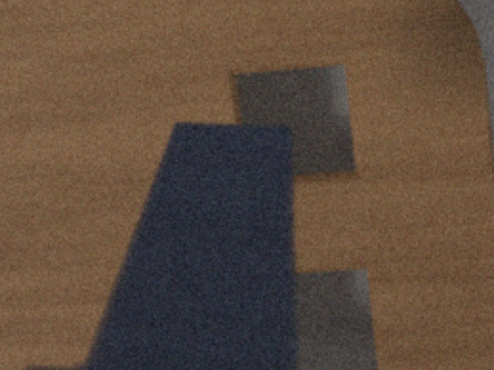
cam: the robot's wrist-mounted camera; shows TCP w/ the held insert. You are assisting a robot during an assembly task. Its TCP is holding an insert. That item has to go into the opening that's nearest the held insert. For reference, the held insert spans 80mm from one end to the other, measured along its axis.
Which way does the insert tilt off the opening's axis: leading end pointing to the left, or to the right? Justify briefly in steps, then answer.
Leading end at (232, 181)
50 mm back along its center line: (206, 349)
If it were straight, that would be at (151, 351)
The difference has a component of 54.7 px to the right
At about 13.49 px/mm, that's 54.7 / 13.49 = 4.1 mm
Its rear end leans asin(4.1 / 50) = 5° that way, so its leading end points to the left
Answer: Left
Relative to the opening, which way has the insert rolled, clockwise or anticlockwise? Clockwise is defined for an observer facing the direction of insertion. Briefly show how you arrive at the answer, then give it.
Across its leading end, its midline runs from (174, 178) to (290, 183)
Matched to the opening, that would run from (174, 186) to (289, 175)
So it's rolled about 8° clockwise
Answer: Clockwise
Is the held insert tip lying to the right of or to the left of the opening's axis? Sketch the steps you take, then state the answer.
Leading end at (232, 181), opening at (295, 123)
Gap along the axis ≈ 30.2 mm
Pushed straight in, it lands at (259, 122)
Its miss has a component of 35.7 px to the left
Scale that way ≈ 7.75 px/mm
Offset = 35.7 / 7.75 = 4.6 mm
Answer: Left
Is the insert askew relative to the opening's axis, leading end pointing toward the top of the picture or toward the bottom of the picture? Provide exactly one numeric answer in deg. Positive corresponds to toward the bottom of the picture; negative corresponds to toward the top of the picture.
0
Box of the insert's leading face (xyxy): [173, 121, 292, 240]
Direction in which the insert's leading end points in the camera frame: [0.12, -0.11, 0.99]
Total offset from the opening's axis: 4.6 mm
